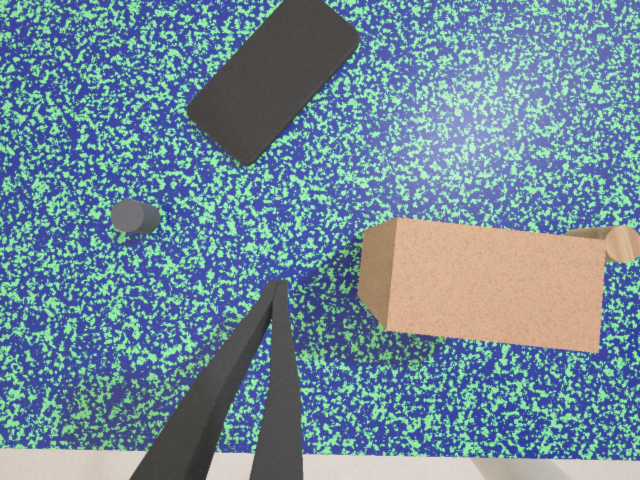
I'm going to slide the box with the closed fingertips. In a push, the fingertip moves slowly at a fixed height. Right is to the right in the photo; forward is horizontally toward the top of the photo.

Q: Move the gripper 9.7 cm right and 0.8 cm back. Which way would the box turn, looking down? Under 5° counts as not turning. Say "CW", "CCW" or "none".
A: CCW
